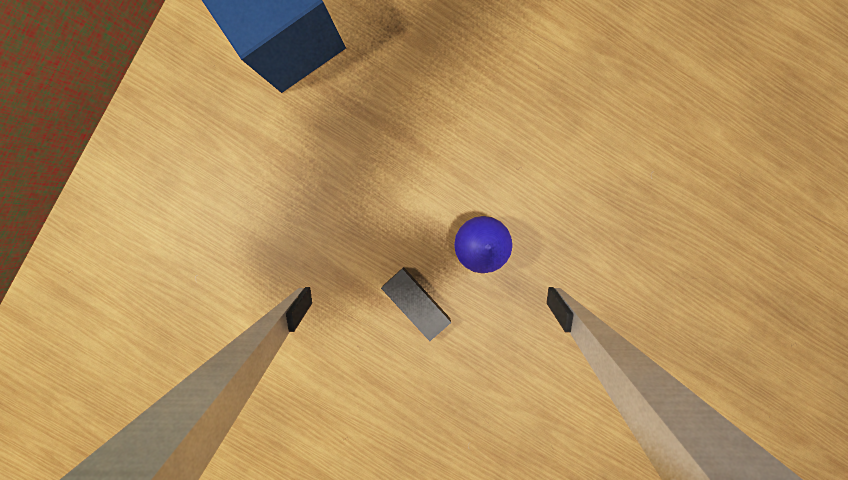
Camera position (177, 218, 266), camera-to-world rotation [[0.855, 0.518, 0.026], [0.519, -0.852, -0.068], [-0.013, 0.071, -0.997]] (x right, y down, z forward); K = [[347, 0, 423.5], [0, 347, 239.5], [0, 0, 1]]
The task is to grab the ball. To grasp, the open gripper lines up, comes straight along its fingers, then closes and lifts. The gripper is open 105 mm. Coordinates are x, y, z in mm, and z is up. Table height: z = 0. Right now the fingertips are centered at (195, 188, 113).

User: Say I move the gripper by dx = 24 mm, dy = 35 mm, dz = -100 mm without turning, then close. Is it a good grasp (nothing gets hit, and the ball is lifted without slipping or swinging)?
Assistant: Yes.

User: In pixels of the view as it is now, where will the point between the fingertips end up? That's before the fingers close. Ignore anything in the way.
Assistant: (482, 239)

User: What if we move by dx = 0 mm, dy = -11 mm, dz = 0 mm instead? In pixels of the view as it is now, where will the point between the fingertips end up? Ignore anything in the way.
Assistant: (416, 315)

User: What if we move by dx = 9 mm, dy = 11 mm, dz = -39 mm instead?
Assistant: (452, 271)

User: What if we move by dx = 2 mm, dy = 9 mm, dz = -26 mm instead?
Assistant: (441, 271)

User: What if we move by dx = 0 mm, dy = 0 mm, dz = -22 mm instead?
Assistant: (428, 285)
